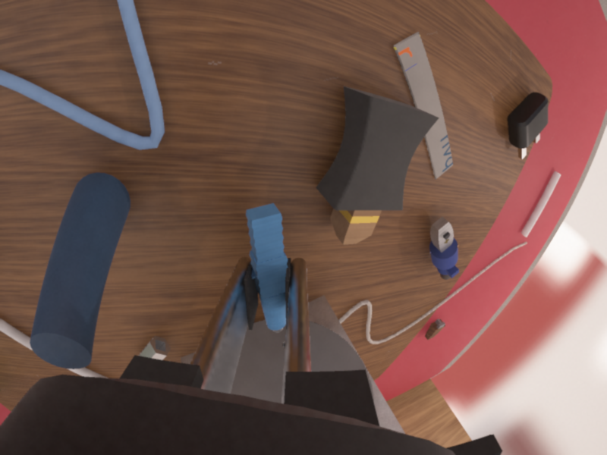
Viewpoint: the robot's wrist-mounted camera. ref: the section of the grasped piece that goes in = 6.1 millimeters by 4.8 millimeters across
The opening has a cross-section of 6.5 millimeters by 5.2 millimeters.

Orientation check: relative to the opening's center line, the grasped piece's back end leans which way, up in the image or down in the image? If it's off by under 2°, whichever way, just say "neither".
up
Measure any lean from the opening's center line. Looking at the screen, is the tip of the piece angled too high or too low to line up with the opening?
Too low
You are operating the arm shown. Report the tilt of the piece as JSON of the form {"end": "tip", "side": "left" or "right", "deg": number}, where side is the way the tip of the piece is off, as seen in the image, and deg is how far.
{"end": "tip", "side": "left", "deg": 13}
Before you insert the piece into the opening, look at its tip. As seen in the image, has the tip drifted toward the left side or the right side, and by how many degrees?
The left side, 13 degrees
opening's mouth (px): (288, 343)
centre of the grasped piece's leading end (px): (277, 330)
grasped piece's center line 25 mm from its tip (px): (273, 301)
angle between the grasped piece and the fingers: 71°
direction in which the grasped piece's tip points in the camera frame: [0.00, 0.80, 0.60]
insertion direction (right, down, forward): [0.23, 0.70, 0.67]
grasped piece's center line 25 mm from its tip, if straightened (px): (260, 307)
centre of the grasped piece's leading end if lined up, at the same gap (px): (279, 331)
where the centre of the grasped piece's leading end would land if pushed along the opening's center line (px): (286, 342)
